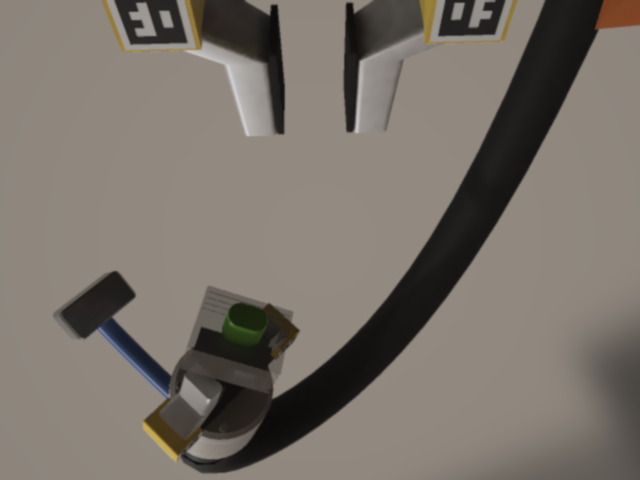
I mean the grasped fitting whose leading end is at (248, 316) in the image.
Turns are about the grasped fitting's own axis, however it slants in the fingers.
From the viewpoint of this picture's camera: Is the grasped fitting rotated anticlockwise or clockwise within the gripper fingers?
anticlockwise
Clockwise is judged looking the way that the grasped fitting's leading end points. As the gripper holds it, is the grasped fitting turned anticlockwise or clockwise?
clockwise
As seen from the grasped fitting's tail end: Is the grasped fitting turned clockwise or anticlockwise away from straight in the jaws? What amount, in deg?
29 degrees clockwise
